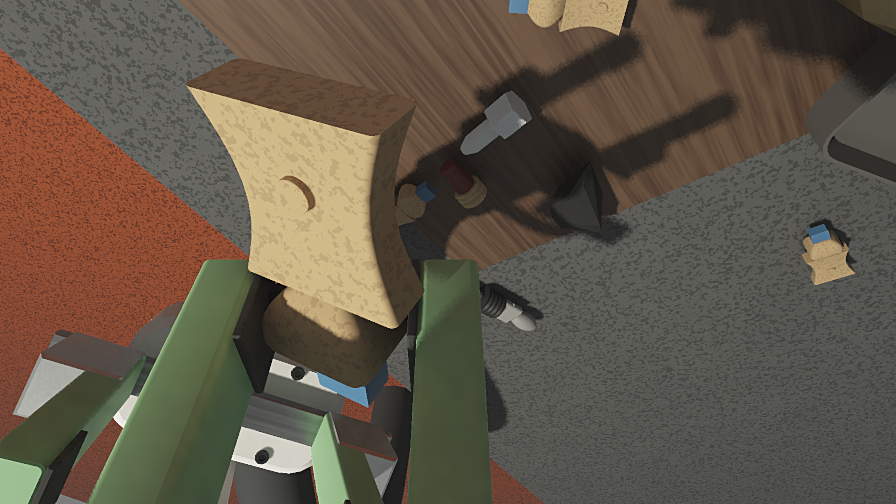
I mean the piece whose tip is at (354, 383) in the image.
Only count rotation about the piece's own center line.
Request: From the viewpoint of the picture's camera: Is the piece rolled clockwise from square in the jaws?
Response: Yes
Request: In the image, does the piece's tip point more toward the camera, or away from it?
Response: Away
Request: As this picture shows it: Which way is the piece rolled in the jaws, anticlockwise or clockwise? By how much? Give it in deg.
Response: Clockwise, 27°
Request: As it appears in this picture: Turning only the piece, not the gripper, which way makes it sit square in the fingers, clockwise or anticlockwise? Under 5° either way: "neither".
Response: Anticlockwise
